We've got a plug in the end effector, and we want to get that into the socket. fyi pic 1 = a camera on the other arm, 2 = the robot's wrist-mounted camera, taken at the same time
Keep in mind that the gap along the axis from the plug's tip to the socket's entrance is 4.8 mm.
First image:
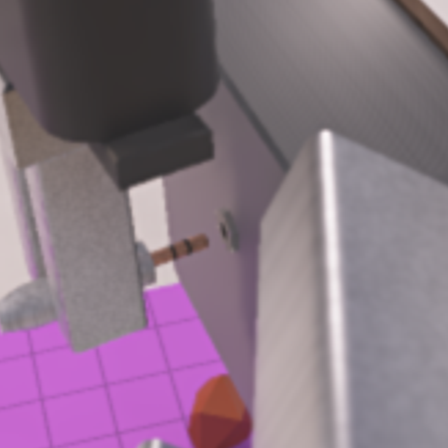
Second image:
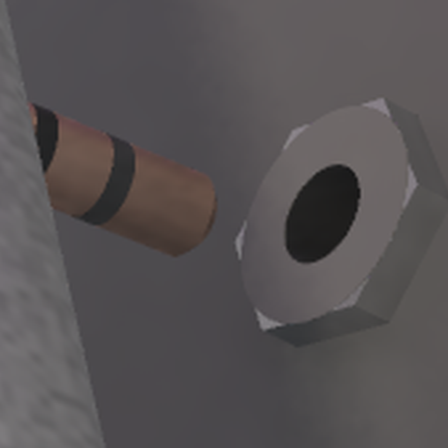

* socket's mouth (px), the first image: (224, 231)
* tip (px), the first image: (206, 239)
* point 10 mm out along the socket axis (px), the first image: (181, 243)
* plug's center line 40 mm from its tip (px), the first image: (35, 304)
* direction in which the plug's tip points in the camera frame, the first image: [0.89, -0.37, 0.28]
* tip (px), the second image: (198, 219)
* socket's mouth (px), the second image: (322, 214)
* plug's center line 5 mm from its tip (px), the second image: (91, 176)
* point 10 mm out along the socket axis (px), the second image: (125, 114)
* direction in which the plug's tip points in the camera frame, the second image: [0.89, 0.36, 0.27]
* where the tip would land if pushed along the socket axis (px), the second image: (291, 265)
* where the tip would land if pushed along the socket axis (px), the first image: (227, 233)
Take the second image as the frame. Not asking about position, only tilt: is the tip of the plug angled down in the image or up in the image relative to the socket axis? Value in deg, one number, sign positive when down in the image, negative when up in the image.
-4
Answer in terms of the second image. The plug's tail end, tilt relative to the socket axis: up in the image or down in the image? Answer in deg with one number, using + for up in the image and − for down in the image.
-4
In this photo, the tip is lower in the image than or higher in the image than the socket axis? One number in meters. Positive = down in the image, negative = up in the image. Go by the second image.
0.002
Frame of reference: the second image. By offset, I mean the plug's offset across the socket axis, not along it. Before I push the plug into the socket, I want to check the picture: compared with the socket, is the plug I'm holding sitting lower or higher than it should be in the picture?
lower
